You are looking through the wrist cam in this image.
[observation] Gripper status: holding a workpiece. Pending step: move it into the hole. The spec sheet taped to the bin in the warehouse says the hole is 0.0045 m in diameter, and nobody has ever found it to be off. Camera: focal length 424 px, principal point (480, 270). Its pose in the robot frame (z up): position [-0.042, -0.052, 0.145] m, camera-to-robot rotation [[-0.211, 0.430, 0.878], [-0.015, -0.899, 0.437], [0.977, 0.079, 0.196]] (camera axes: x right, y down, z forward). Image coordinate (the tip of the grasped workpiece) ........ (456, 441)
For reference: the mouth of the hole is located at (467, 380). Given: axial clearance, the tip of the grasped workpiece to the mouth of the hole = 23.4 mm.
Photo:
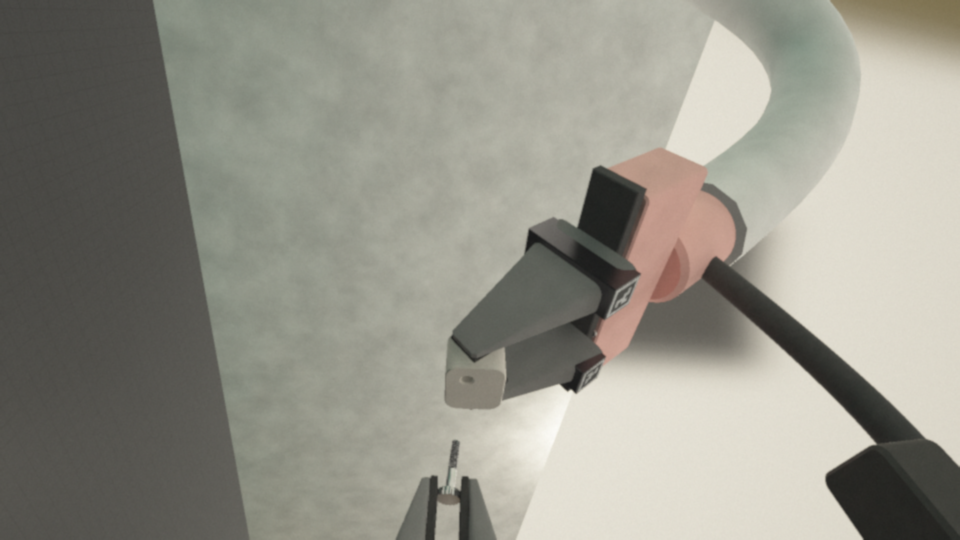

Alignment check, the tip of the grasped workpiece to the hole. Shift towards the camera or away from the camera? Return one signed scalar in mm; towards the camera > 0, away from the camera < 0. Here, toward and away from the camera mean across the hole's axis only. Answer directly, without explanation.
+0.5

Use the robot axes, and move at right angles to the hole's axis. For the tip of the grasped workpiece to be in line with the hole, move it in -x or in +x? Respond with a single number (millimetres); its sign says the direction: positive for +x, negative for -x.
-1.0

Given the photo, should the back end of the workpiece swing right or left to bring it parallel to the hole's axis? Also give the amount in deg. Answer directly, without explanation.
5° right

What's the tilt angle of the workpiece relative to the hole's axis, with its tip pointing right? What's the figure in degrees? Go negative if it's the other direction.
+5

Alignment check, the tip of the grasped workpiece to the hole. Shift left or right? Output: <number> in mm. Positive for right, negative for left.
+3.1

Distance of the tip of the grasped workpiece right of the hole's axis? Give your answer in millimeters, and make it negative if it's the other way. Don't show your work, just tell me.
-3.1

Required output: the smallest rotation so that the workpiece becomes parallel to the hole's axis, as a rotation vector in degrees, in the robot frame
[-6, 2, 4]

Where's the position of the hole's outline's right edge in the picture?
(473, 380)

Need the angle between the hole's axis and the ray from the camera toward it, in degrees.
56

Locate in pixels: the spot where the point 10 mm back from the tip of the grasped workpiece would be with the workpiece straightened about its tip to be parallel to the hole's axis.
(455, 472)

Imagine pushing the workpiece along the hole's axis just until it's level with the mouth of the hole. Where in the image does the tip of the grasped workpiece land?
(458, 381)

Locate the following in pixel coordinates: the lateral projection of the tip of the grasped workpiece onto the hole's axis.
(465, 441)

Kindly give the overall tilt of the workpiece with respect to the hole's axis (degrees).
7
